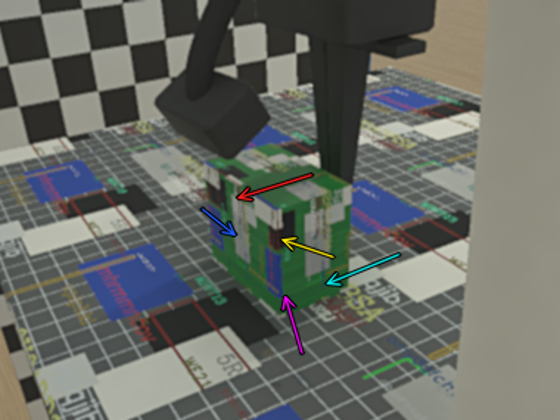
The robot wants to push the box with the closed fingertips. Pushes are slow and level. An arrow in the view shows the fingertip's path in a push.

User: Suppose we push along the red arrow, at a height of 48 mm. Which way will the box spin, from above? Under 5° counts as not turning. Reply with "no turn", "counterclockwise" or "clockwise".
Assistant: counterclockwise
